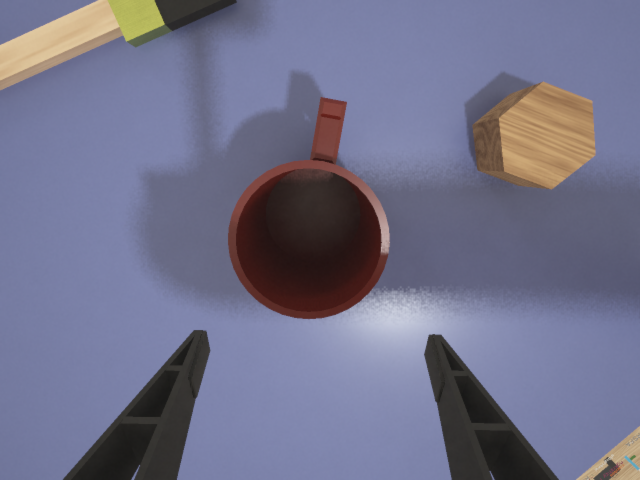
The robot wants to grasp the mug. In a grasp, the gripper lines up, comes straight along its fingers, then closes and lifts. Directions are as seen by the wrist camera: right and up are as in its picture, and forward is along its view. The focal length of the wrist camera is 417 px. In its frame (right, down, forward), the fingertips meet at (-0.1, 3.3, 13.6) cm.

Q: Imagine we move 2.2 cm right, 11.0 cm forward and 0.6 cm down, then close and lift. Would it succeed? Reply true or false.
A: false

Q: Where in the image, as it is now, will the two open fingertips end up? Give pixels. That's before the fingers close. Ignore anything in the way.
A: (296, 305) and (416, 307)

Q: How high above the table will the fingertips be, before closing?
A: 4.8 cm

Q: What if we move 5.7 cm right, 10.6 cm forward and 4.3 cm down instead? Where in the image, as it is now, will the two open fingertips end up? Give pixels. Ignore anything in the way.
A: (355, 370) and (477, 372)

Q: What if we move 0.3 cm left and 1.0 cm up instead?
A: (198, 310) and (416, 314)

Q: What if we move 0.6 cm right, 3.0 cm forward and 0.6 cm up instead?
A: (243, 306) and (421, 309)

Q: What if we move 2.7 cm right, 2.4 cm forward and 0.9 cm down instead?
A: (296, 349) and (481, 353)

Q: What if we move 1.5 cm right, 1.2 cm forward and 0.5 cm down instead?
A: (260, 346) and (460, 349)

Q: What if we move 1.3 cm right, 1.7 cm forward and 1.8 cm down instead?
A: (257, 378) and (450, 382)
